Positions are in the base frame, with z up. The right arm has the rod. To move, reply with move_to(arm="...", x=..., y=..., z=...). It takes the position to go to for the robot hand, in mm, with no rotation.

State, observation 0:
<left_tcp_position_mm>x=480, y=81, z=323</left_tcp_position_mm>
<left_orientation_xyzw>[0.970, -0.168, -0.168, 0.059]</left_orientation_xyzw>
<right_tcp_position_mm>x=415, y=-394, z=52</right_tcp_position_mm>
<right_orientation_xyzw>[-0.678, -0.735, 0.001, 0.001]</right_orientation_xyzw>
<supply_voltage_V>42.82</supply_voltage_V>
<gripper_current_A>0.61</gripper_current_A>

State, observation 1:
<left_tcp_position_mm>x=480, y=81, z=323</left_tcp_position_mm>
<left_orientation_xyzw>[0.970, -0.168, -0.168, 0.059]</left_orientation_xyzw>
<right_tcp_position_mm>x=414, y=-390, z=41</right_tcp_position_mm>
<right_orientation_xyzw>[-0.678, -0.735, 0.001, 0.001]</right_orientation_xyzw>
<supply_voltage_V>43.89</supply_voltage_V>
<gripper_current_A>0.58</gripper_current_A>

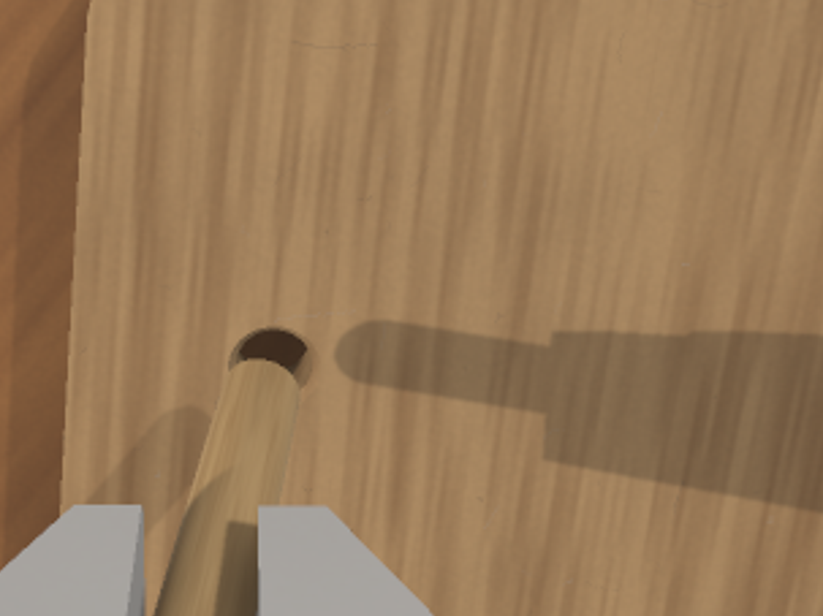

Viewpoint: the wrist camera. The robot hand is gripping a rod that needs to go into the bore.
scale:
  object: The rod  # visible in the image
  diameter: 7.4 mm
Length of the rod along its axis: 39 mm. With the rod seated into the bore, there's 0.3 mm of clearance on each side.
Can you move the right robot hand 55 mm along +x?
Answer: move_to(arm="right", x=469, y=-390, z=41)
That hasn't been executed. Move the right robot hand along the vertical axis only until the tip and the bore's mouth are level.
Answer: move_to(arm="right", x=414, y=-390, z=33)
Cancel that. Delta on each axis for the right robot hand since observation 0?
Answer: x=-1, y=4, z=-11
